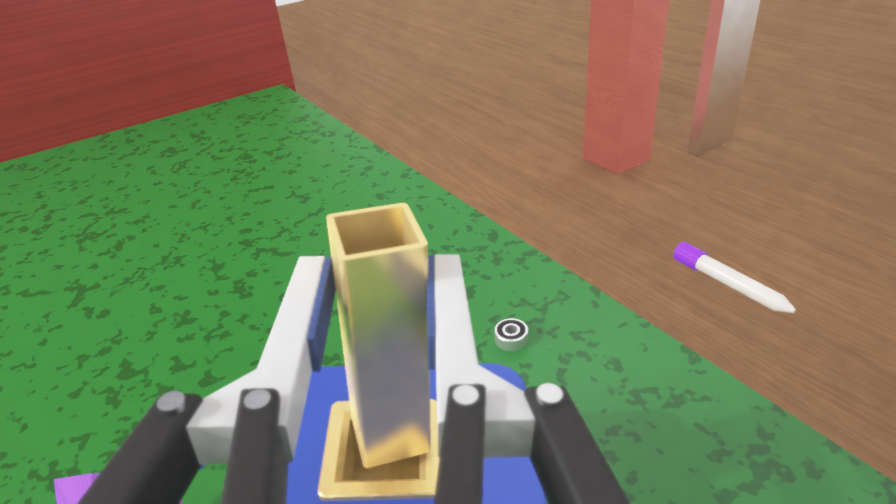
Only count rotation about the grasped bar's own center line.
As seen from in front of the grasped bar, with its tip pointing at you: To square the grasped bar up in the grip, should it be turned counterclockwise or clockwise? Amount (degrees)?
counterclockwise, 16°
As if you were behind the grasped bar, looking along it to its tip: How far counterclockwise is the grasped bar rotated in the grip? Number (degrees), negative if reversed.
+16
